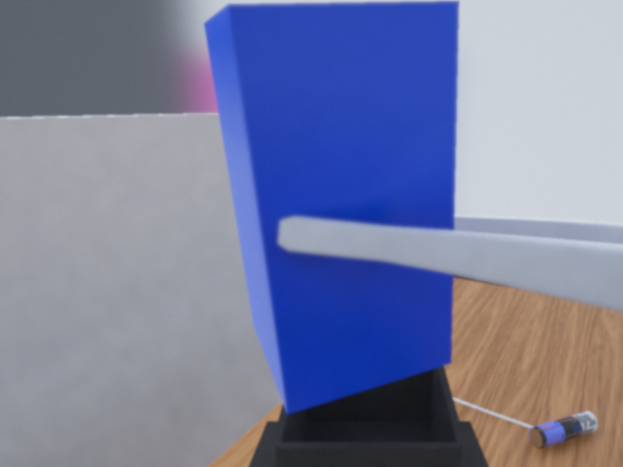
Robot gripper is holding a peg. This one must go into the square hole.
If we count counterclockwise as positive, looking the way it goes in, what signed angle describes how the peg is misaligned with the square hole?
23°
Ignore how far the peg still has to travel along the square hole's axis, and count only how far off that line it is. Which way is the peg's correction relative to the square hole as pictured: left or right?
Right
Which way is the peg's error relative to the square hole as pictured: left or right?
Left
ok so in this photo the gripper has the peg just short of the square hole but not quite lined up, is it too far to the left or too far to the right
too far to the left
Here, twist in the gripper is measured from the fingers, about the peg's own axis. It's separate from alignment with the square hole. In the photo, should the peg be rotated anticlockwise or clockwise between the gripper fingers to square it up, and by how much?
It should be rotated 21° clockwise between the fingers.
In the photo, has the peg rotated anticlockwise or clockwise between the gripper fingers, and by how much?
It has rotated 21° anticlockwise between the fingers.
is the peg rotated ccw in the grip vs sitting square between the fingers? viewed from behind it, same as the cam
yes
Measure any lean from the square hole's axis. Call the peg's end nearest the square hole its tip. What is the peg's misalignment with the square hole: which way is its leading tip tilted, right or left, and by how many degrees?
Right, 3 degrees
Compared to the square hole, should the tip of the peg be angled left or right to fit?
Left.
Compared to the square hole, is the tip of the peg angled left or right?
Right.
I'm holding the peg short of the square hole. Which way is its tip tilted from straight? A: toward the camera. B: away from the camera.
B
